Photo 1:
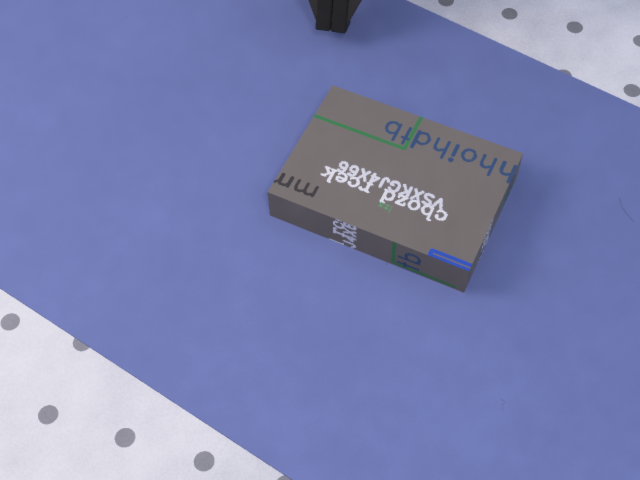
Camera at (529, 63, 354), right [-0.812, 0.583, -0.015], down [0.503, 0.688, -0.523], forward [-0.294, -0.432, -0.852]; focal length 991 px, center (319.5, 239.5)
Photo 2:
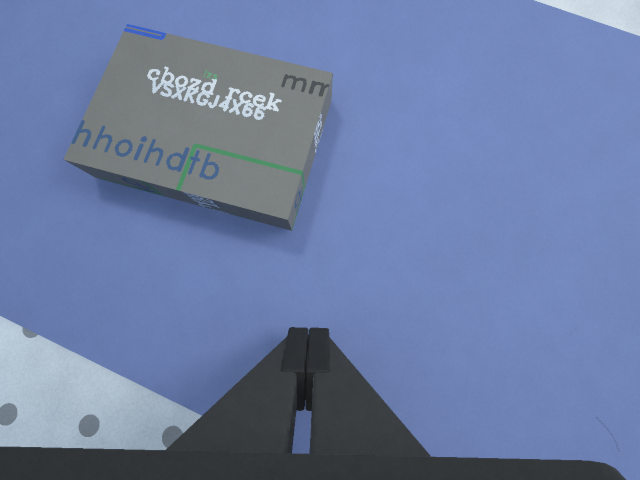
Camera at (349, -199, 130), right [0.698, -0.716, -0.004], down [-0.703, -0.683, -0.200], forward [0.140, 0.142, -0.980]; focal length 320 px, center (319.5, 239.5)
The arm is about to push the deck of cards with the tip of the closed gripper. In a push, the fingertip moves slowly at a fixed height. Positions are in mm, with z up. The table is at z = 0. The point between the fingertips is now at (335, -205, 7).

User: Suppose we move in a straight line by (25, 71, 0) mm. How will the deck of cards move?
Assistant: It slides, and turns counterclockwise by about 15° (seen from above).

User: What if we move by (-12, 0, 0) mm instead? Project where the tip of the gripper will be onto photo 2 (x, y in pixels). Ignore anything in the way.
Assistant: (284, 370)
